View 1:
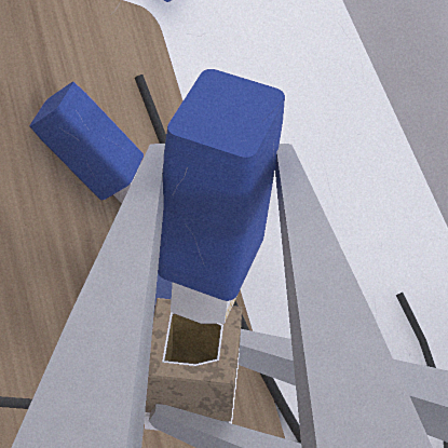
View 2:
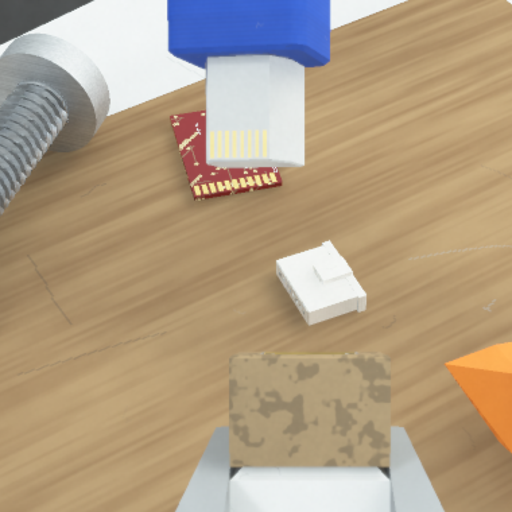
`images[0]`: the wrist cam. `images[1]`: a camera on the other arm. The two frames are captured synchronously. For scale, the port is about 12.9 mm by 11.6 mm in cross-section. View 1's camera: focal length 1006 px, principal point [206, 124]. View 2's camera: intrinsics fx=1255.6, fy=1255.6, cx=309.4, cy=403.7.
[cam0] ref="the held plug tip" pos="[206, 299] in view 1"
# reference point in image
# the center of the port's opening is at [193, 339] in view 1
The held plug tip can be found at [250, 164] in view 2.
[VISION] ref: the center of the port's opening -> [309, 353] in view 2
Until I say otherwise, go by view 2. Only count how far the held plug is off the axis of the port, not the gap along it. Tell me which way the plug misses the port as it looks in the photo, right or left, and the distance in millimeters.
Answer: Left, 8.1 millimeters
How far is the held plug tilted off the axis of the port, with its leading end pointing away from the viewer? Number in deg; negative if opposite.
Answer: 3
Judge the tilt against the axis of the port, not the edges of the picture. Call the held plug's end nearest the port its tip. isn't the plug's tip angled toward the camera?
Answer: no
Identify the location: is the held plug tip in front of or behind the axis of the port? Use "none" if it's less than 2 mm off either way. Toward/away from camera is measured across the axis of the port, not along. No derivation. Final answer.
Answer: In front
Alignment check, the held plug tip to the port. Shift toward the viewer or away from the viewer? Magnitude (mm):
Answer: 3.2 mm away
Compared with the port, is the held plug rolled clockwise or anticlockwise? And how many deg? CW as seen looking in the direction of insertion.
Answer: 15 degrees clockwise
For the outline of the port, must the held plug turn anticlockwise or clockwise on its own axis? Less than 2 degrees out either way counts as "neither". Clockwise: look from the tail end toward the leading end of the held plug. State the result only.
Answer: Anticlockwise
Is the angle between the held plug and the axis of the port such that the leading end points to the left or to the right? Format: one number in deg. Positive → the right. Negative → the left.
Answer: 0
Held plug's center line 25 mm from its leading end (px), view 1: [215, 216]
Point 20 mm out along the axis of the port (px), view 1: [194, 284]
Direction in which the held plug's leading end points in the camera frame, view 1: [-0.07, 0.73, 0.68]
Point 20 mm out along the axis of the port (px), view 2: [309, 209]
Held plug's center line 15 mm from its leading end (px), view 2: [250, 51]
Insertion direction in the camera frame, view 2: [0.00, 1.00, 0.06]
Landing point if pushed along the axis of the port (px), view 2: [251, 354]
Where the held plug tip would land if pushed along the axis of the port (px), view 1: [204, 371]
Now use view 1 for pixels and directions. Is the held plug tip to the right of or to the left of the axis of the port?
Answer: Right
